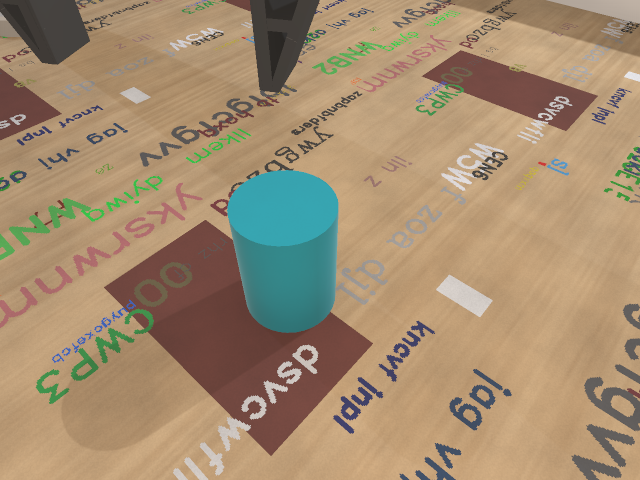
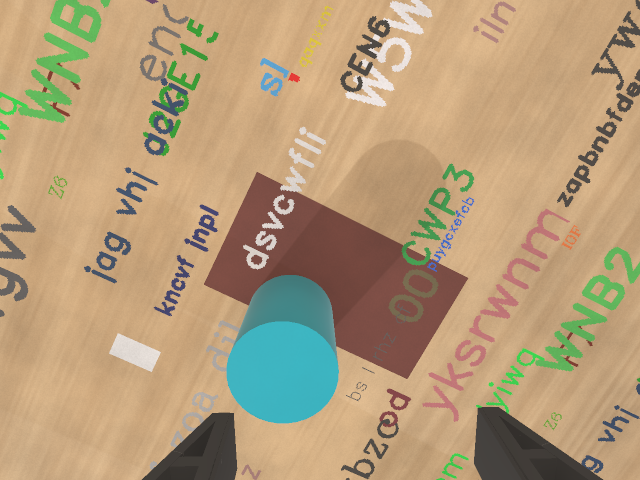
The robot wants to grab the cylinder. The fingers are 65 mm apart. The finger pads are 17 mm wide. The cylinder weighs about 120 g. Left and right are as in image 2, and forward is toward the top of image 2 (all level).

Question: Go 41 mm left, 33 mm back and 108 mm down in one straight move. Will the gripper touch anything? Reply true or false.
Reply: true
